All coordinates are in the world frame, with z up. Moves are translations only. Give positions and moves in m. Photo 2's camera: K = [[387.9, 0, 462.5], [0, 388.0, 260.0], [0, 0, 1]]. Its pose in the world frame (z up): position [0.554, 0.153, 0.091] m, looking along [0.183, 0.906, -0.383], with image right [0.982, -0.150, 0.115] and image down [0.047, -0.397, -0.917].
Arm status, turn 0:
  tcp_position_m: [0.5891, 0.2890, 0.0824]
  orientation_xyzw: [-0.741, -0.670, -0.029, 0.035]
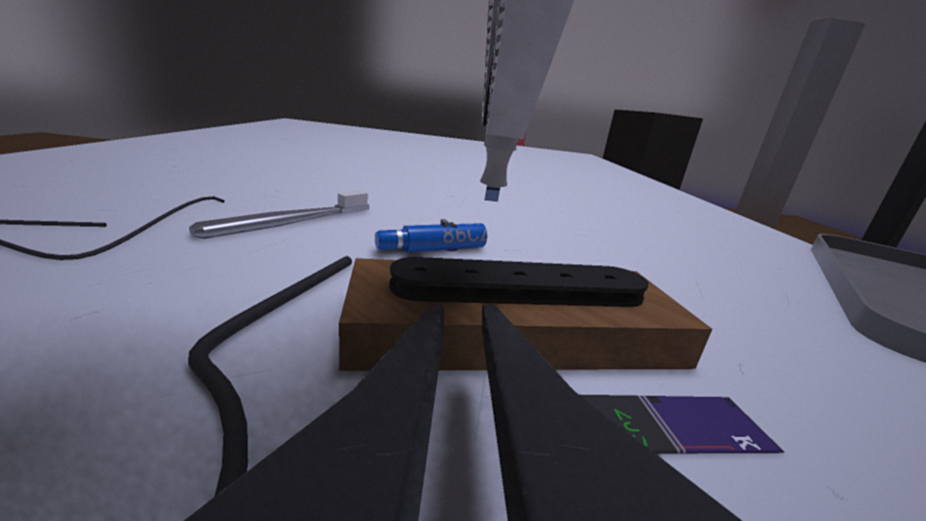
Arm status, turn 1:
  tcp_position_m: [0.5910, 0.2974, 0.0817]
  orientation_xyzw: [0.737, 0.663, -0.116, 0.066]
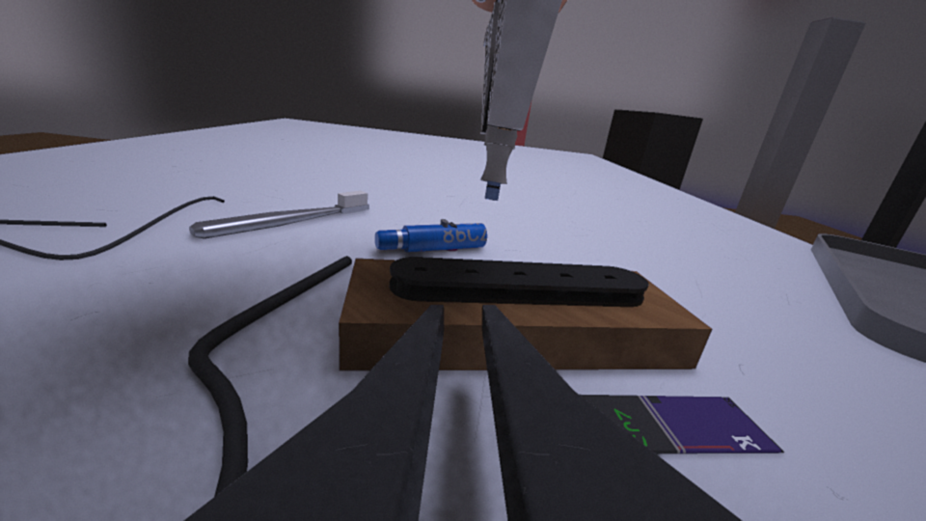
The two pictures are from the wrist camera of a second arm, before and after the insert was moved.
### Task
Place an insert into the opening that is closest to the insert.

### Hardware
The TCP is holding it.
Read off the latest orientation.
[0.737, 0.663, -0.116, 0.066]
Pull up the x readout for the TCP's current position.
0.5910 m
